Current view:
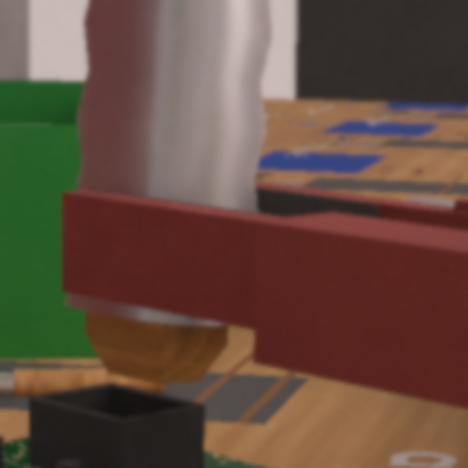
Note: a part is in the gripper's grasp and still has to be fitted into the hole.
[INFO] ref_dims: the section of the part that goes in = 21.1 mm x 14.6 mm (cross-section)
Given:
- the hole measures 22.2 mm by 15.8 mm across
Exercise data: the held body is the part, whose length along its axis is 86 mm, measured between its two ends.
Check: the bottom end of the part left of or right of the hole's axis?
Right
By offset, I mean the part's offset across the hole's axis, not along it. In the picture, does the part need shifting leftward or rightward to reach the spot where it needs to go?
It needs shifting leftward.
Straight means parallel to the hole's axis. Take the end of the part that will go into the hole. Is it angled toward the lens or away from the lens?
Toward the lens
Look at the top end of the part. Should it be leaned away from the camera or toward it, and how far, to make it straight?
Toward the camera, 4 degrees
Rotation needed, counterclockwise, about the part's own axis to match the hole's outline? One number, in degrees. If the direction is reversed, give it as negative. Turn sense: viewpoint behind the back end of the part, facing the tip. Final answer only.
1
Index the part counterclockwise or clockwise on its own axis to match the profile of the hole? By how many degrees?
Counterclockwise, 1 deg
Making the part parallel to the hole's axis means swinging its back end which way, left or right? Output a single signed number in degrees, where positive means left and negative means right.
4
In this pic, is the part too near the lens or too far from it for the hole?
Too near
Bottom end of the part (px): (153, 377)
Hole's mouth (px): (116, 401)
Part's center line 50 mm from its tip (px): (173, 91)
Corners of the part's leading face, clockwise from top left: (108, 373), (148, 371), (198, 382), (158, 384)
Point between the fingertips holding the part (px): (146, 232)
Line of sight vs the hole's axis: 77 deg
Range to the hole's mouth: 35.5 cm
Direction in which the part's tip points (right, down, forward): [-0.08, 0.99, 0.07]
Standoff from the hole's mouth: 6 mm
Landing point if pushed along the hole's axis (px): (152, 409)
